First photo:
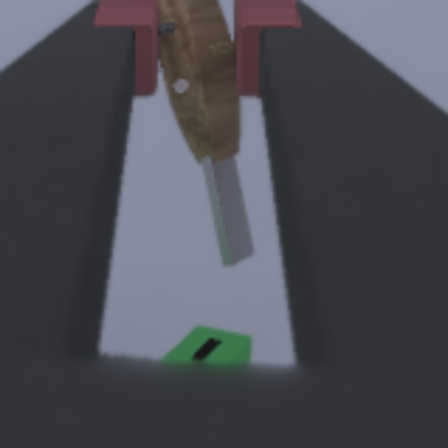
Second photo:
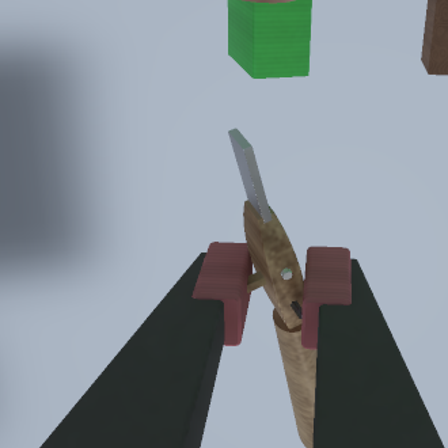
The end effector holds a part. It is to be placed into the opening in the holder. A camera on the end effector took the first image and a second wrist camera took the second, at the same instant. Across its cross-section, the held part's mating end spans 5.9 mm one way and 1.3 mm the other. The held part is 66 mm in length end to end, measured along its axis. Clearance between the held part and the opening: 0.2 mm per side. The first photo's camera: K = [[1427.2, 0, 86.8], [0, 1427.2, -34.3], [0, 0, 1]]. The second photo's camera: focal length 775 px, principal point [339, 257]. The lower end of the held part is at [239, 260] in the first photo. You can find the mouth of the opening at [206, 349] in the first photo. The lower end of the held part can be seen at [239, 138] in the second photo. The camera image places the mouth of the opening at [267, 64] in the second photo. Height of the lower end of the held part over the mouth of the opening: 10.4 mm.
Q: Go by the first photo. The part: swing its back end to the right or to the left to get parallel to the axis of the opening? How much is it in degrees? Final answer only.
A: Right, 13°

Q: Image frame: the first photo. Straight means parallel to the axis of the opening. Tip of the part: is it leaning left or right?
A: Right.
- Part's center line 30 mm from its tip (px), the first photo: [187, 3]
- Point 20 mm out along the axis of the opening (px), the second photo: [264, 208]

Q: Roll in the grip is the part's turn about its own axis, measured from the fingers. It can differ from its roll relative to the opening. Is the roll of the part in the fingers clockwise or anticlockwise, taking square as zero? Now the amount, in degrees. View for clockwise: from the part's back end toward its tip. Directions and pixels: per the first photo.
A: Clockwise, 28°

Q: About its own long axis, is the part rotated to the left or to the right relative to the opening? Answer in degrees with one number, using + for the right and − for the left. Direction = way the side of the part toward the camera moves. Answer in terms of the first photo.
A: -4
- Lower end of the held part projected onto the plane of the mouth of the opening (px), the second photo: [239, 60]

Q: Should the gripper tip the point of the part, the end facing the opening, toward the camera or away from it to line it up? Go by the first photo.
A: Away from it

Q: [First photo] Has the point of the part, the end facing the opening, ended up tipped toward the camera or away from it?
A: Toward the camera
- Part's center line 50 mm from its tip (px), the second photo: [307, 378]

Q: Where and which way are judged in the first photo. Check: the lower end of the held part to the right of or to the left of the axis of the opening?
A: Right
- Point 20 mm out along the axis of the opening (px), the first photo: [209, 183]
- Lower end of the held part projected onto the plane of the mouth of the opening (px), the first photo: [237, 346]
